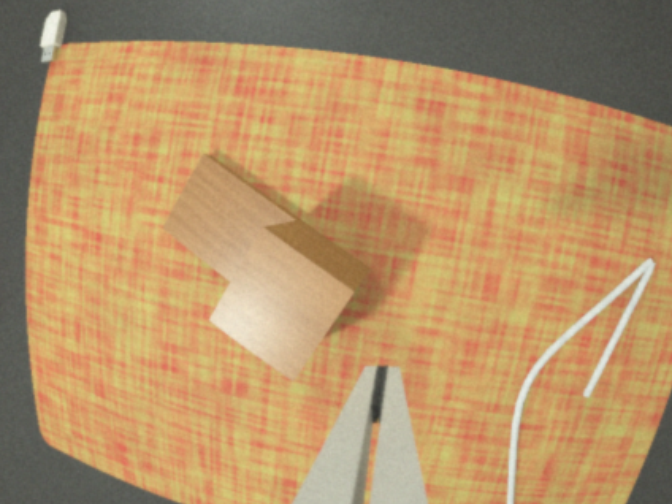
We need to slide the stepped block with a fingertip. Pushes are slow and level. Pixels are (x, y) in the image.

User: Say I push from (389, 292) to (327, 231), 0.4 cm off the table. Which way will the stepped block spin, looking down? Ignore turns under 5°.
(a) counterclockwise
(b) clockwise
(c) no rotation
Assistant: a
